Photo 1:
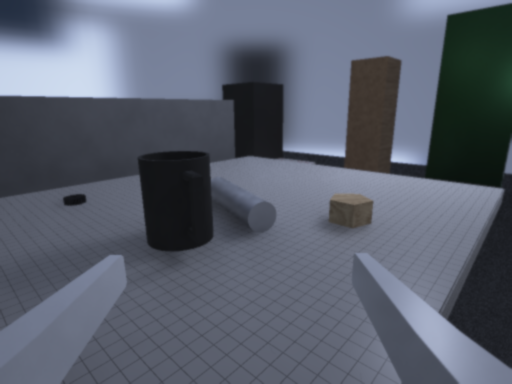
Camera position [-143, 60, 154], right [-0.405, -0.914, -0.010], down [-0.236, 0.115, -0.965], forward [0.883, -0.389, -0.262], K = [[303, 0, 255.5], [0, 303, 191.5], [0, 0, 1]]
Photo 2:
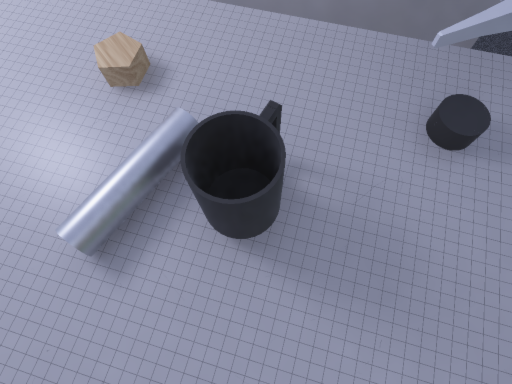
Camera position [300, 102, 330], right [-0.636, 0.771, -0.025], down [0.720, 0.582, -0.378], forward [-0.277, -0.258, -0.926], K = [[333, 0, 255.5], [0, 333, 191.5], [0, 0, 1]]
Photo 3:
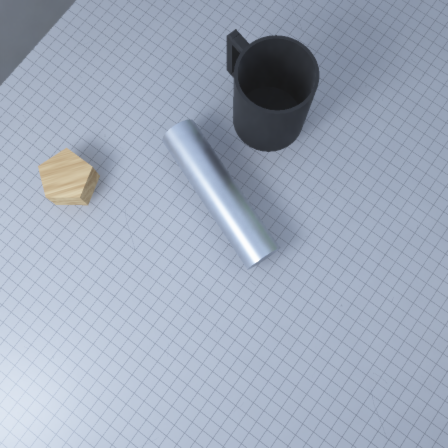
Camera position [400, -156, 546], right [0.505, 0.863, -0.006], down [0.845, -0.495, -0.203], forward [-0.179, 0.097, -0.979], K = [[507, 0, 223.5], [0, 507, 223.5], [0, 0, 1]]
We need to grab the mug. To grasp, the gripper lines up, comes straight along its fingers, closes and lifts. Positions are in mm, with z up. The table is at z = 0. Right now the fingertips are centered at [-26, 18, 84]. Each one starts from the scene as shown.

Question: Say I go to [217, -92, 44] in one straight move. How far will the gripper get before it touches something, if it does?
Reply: About 172 mm

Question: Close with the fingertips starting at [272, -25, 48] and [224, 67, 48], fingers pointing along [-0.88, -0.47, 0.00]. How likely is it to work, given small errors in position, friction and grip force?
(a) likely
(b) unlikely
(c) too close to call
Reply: b

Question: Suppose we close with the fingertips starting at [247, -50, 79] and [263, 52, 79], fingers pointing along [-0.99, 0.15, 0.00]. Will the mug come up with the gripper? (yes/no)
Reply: no

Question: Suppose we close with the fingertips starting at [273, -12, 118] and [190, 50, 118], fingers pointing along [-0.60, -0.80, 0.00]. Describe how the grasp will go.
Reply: The fingers miss it, and close on air.

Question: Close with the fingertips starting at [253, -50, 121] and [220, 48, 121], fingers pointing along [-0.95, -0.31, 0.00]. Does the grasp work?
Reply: No
